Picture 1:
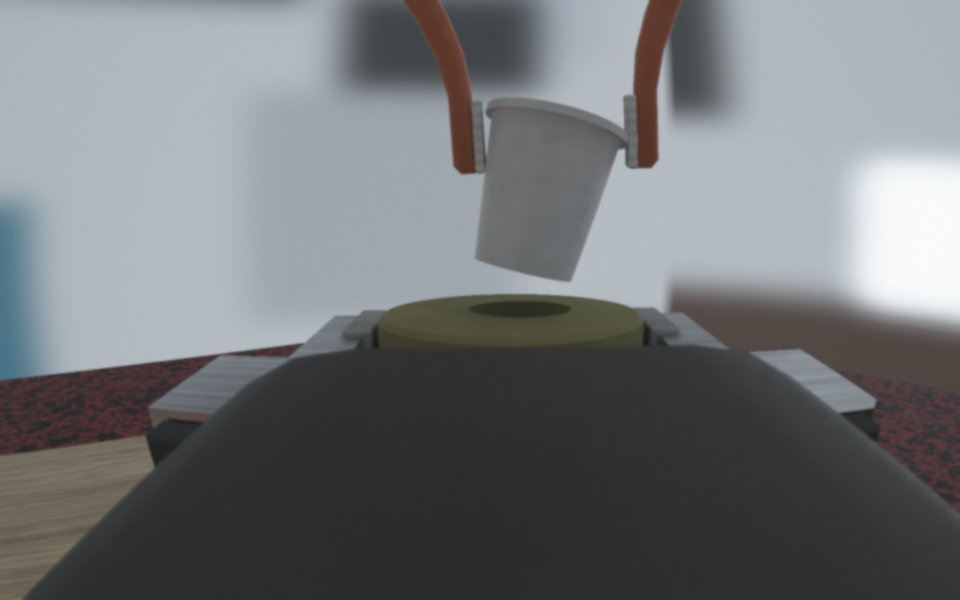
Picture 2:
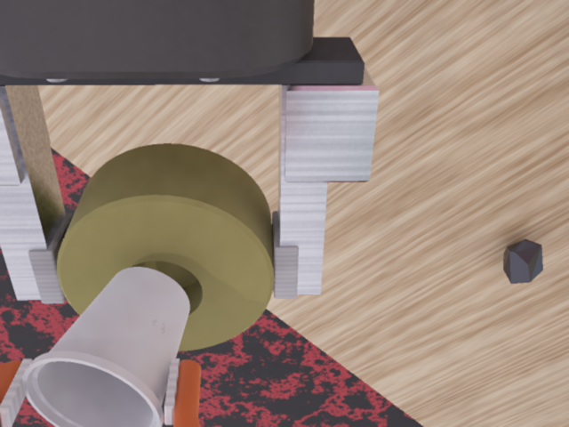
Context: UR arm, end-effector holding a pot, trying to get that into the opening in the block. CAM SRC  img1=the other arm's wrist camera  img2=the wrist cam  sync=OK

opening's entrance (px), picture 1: [520, 308]

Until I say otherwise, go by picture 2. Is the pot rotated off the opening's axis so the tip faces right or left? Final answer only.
right

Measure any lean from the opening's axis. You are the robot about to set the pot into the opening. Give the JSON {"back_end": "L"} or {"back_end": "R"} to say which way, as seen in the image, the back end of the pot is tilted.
{"back_end": "L"}
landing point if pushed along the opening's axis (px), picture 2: [155, 272]
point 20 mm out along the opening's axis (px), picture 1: [519, 227]
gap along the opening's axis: 0.0105 m
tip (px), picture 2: [150, 298]
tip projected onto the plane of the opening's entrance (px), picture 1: [523, 313]
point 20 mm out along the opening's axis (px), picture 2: [150, 344]
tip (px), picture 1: [523, 269]
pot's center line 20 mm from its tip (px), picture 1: [543, 184]
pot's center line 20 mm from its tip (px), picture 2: [119, 354]

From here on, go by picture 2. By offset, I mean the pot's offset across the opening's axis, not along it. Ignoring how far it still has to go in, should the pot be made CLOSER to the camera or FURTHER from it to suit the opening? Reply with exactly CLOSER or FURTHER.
FURTHER

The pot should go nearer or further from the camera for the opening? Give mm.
Further, 8.0 mm.
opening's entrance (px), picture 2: [160, 292]
